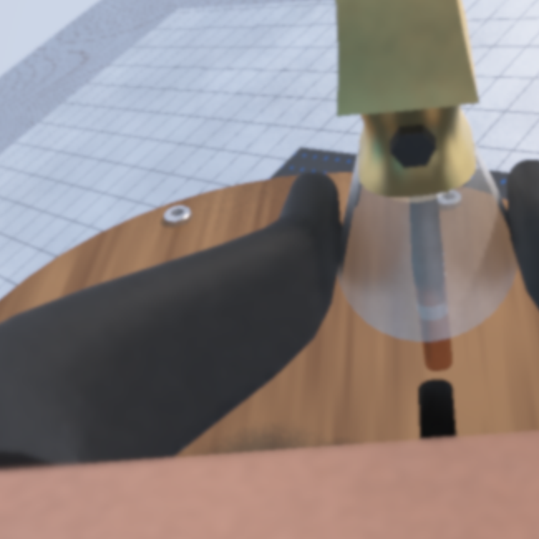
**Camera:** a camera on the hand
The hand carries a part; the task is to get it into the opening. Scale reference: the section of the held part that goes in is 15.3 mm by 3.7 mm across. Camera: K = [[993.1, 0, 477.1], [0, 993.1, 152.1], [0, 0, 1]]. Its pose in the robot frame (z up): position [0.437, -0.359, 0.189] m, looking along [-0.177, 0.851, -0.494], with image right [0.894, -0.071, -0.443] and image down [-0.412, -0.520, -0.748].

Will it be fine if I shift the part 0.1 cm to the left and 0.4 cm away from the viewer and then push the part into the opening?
No. Swing the part's back end 2 degrees to the right and 3 degrees away from the viewer, pivoting on its tip. Then make that move, and slide it straight in.

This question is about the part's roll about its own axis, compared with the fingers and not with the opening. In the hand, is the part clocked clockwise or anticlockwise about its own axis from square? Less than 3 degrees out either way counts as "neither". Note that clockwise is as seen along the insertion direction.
neither

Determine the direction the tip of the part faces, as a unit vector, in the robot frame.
[-0.39, 0.05, -0.92]

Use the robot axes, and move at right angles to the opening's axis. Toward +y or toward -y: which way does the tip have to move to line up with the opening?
+y

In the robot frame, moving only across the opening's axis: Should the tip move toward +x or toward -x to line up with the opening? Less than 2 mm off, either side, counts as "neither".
neither

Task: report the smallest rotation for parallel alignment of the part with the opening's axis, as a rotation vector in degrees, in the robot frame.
[-3, 2, 1]
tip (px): [436, 330]
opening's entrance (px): [437, 420]
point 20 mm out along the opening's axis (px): [431, 315]
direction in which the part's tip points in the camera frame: [0.06, 0.82, 0.57]
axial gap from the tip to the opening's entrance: 2.1 cm
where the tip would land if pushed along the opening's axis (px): [442, 439]
